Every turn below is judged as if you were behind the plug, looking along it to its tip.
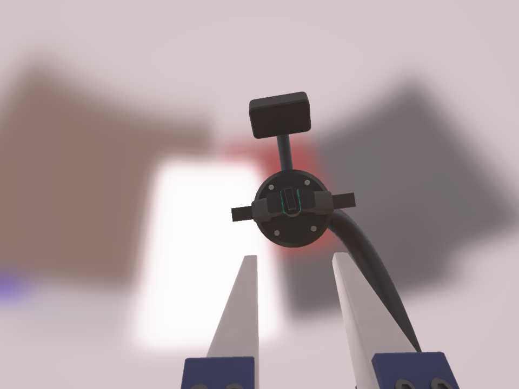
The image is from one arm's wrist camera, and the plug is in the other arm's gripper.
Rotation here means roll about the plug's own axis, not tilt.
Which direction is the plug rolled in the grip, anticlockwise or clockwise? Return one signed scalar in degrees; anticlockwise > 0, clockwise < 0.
-5
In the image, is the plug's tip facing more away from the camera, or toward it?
toward
